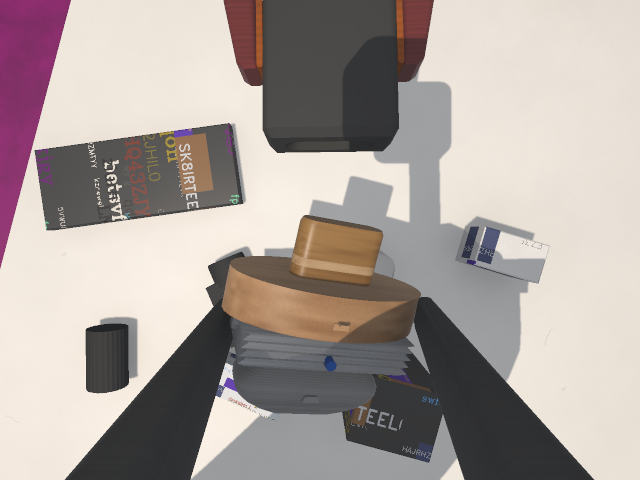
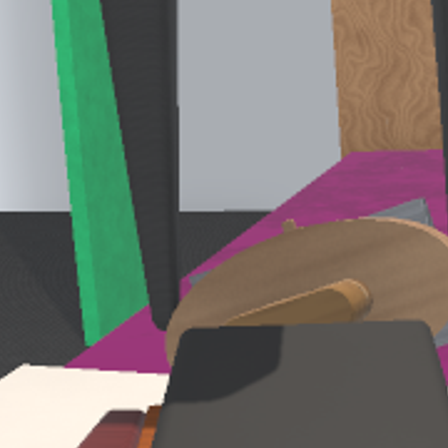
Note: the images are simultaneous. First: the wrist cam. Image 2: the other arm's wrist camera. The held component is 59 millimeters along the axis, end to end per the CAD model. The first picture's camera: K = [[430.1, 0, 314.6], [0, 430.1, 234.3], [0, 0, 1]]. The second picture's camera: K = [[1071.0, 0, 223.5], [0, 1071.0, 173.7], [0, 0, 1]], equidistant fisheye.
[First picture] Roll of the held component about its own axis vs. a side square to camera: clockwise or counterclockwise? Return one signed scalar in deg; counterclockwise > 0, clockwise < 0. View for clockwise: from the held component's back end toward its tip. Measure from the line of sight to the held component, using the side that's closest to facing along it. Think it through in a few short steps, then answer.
Across its tip, its midline runs from (304, 216) to (380, 230)
Square to the camera, that would run from (303, 213) to (384, 233)
So it's rolled about 22° clockwise
=> -22
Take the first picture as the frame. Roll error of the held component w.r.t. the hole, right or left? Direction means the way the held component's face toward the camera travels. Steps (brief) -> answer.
Across its tip, its midline runs from (304, 216) to (380, 230)
Matched to the hole, that would run from (303, 214) to (384, 233)
So it's rolled about 19° right
=> Right
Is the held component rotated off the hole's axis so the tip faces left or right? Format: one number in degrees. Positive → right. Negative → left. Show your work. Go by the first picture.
Tip at (343, 223)
50 mm back along its center line: (304, 381)
If it were straight, that would be at (346, 406)
The difference has a component of 42.8 px left
At about 3.47 px/mm, that's 42.8 / 3.47 = 12.3 mm
Its back end leans asin(12.3 / 50) = 14° that way, so its tip points right
=> 14
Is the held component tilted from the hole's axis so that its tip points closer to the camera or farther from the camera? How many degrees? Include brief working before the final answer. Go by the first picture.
If it were straight, the held component would be seen about 84° from end-on
It's seen about 99° from end-on
Its back end leans 99 - 84 = 15° farther from the camera, so its tip points closer to the camera
=> Closer, 15°
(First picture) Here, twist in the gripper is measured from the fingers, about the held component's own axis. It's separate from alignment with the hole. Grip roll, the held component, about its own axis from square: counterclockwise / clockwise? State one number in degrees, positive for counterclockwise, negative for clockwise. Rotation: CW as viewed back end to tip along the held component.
-17
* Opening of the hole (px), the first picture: (330, 145)
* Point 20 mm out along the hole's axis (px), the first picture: (330, 215)
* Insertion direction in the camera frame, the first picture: [-0.01, -1.00, 0.07]
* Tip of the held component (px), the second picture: (284, 325)
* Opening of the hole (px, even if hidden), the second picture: (307, 382)
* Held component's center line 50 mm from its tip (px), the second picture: (346, 296)
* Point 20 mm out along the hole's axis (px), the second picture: (306, 330)
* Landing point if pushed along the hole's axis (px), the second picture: (282, 383)
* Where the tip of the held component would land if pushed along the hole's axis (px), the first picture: (342, 145)
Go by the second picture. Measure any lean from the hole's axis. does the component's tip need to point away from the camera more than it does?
yes
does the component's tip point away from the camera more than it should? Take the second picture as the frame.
no
